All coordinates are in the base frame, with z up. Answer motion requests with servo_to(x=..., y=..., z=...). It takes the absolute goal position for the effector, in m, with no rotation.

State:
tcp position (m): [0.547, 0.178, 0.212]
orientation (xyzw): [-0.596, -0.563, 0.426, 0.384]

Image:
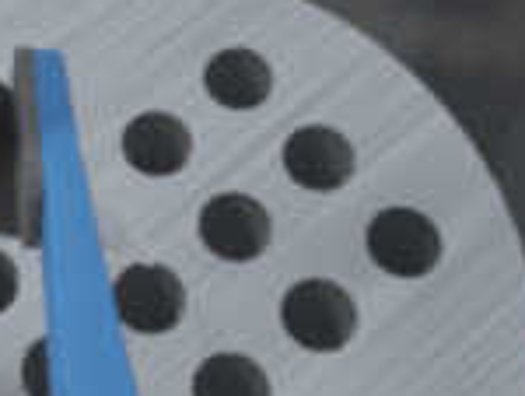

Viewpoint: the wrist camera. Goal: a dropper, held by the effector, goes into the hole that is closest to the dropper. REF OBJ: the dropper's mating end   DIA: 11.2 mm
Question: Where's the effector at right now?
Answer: [0.547, 0.178, 0.212]
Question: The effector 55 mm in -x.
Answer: servo_to(x=0.492, y=0.178, z=0.212)
